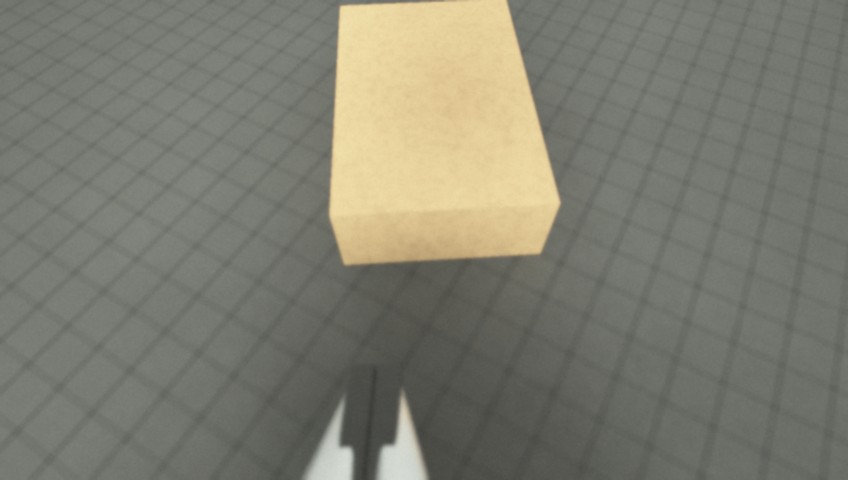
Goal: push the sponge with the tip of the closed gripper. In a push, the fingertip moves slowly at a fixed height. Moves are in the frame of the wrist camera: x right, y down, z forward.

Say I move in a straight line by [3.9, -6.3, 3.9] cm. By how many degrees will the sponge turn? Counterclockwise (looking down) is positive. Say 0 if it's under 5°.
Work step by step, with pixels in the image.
The push goes from [378, 391] to [514, 148].
In the image, it goes mostly up.
The center of mass is at [432, 119].
The push's line passes right of the center of mass.
Pushing up, right of the center of mass, turns it counterclockwise.
Answer: 23
